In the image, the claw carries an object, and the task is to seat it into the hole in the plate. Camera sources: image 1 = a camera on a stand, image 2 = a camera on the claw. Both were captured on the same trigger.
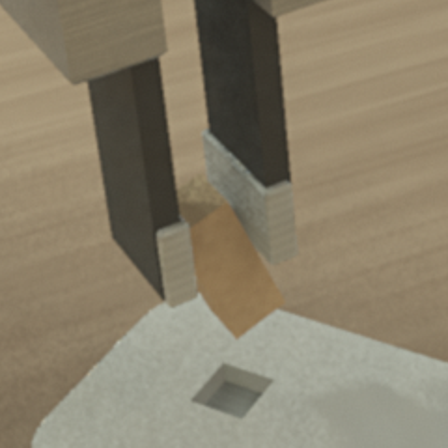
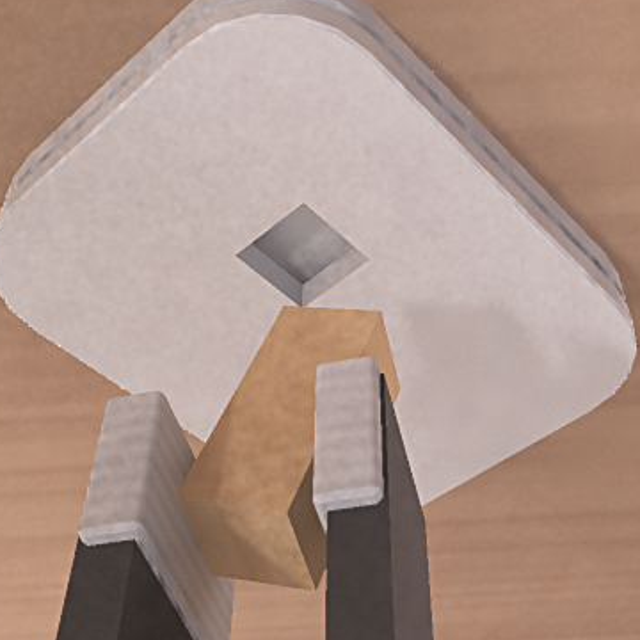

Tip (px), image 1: (247, 305)
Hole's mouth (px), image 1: (232, 390)
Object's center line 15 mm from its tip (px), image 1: (212, 248)
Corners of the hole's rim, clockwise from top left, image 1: (223, 362), (274, 379), (242, 419), (190, 400)
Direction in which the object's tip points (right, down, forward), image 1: [0.33, 0.75, 0.57]
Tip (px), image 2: (342, 347)
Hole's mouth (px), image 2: (302, 257)
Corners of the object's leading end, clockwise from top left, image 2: (283, 305), (381, 310), (400, 388), (307, 381)
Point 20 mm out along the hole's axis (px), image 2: (297, 382)
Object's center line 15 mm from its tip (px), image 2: (289, 456)
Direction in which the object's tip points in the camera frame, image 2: [0.30, -0.66, 0.69]
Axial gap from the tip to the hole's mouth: 16 mm
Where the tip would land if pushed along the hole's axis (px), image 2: (343, 247)
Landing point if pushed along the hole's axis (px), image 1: (255, 378)
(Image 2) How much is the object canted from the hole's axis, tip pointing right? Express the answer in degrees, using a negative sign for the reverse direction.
18.8
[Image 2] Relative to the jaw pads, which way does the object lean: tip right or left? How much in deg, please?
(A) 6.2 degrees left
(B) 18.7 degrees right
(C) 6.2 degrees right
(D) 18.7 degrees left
B
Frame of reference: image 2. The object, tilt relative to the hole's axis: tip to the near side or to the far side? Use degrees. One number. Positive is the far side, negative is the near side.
-1.9
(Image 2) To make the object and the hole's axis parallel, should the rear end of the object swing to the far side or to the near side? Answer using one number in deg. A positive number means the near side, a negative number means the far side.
1.9
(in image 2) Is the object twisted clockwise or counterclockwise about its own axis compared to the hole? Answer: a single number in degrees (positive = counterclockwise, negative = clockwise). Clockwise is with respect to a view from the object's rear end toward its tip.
-30.1
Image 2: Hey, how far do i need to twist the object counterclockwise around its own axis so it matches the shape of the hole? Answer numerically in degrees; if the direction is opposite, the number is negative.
30.1
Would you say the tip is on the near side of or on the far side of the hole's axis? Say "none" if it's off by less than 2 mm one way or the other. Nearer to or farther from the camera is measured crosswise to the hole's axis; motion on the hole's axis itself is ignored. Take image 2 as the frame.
none
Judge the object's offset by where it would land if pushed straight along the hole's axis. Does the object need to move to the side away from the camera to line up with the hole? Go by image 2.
Yes
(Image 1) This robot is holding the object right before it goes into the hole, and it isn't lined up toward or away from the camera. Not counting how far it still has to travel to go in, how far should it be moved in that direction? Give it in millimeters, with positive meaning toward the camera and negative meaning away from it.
+2 mm
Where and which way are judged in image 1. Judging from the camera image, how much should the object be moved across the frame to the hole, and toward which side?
4 mm toward the left
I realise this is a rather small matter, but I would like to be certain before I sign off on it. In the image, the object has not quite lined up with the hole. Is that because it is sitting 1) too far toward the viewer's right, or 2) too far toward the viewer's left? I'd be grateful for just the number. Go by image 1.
1
